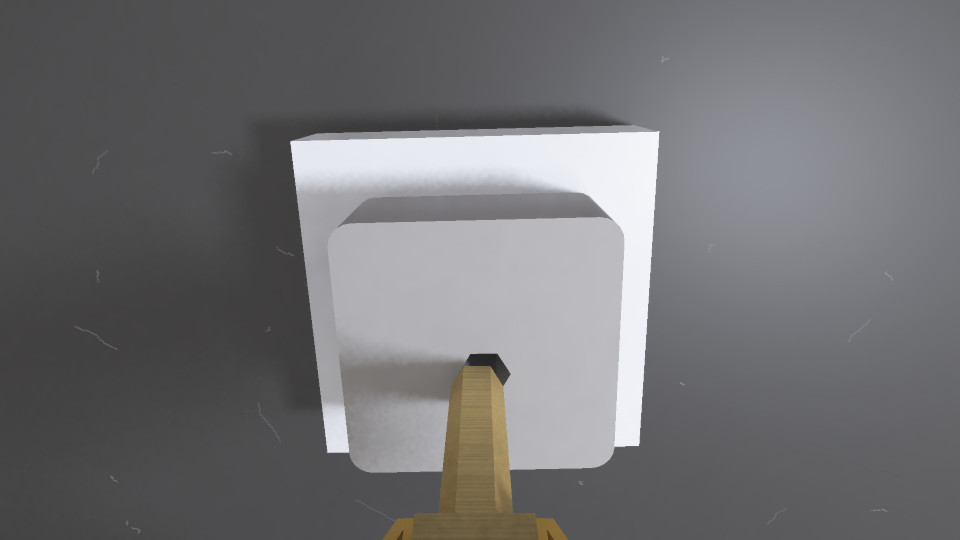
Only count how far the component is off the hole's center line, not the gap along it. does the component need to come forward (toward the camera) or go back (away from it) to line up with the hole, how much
forward, 2.3 mm

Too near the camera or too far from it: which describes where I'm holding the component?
Too far from it.

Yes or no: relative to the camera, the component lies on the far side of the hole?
Yes

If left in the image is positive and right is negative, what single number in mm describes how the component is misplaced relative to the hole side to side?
+2.0 mm

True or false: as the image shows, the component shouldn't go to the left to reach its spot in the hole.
True

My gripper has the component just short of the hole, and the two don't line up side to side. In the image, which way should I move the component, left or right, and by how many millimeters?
Right, 2.0 mm
